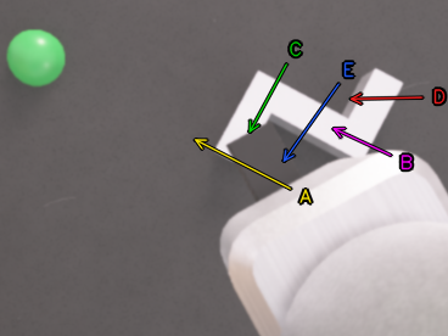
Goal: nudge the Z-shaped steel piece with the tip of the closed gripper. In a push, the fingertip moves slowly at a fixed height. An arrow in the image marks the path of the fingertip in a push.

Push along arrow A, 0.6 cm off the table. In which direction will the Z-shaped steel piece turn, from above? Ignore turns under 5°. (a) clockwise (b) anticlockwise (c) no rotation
a
